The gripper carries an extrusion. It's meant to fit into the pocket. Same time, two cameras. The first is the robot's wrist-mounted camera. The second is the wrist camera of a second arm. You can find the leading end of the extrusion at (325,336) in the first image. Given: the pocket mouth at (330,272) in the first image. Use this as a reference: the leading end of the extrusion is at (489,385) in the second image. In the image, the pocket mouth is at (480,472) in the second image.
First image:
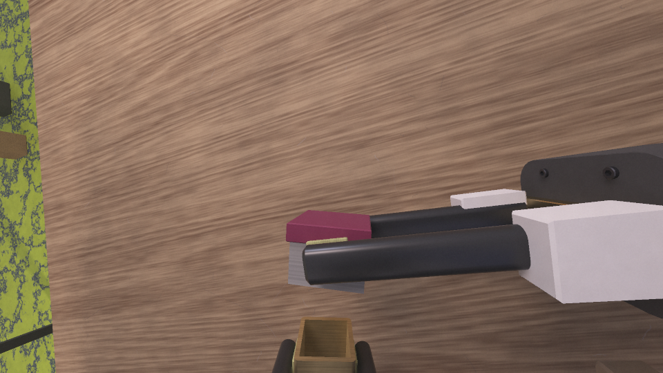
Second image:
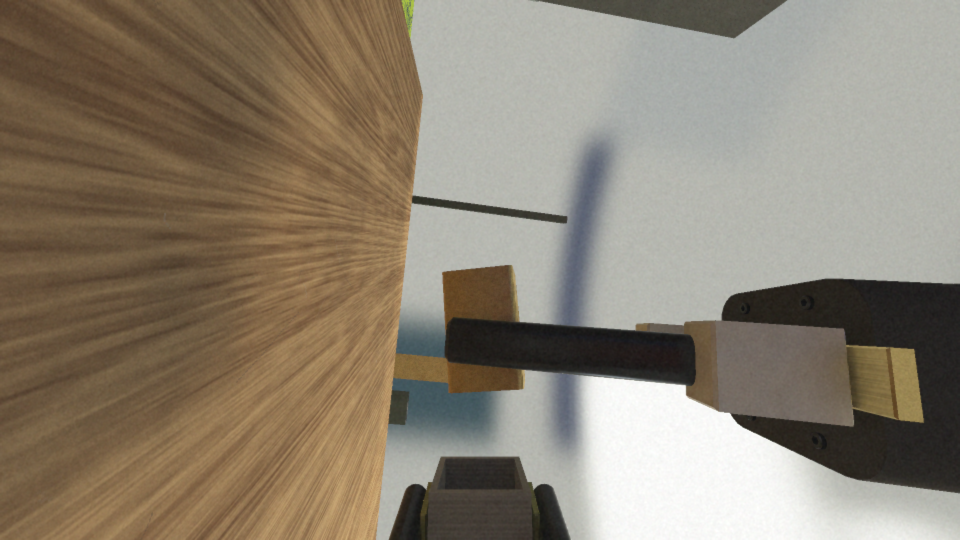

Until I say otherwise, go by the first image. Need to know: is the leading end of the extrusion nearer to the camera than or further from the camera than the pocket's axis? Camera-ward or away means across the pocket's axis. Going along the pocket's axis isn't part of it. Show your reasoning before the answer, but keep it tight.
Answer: The first image: tip at (325,336), pocket at (330,272)
The second image: tip at (489,385), pocket at (480,472)
Let g be the gap along the axis, d the offset away from the first image's camera, and s the offset to the right in the first image
s ≈ -0.7 mm
In the first image it looks 32.8 mm out along the axis: 0.91 g - 0.41 d = 32.8
In the second image it looks 4.3 mm across the axis (right is positive): -0.99 d - 0.13 s = 4.3
Solving: g = 34.1 mm, d = -4.3 mm
Answer: nearer

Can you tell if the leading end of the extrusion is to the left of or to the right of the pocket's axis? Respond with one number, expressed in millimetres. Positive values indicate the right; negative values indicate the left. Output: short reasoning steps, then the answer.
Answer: Tip at (325,336), pocket at (330,272)
Gap along the axis ≈ 34.1 mm
Pushed straight in, it lands at (329,275)
Its miss has a component of 1.4 px to the left
Scale that way ≈ 1.84 px/mm
Offset = 1.4 / 1.84 = 0.8 mm
Answer: -0.8

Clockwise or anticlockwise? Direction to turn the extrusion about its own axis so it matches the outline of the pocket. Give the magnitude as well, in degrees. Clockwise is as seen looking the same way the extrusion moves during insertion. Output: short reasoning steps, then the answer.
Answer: Across its tip, its midline runs from (298,335) to (353,337)
Matched to the pocket, that would run from (298,332) to (353,340)
So it's rolled about 9° clockwise
Answer: 9° anticlockwise

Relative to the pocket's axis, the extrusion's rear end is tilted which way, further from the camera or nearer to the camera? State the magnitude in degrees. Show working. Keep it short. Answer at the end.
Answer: Tip at (325,336)
20 mm back along its center line: (324,369)
If it were straight, that would be at (323,371)
The difference has a component of 2.3 px further from the camera
At about 1.57 px/mm, that's 2.3 / 1.57 = 1.5 mm
Its rear end leans asin(1.5 / 20) = 4° that way, so its tip points nearer to the camera
Answer: 4° further

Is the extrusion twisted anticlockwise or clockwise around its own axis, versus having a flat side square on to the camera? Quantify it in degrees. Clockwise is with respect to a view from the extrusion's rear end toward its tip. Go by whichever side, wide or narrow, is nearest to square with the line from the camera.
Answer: 0°

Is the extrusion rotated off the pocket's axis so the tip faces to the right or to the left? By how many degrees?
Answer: 1° left

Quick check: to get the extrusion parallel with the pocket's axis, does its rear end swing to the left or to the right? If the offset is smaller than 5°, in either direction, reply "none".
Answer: none
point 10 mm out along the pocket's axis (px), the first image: (329,289)
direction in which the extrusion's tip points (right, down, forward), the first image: [0.03, -0.99, -0.13]
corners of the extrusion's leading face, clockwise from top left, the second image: (447,393), (462,381), (525,377), (524,389)
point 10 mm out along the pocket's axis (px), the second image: (480,445)
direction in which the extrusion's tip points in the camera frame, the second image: [0.08, 0.98, -0.18]
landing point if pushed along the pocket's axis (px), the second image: (490,472)
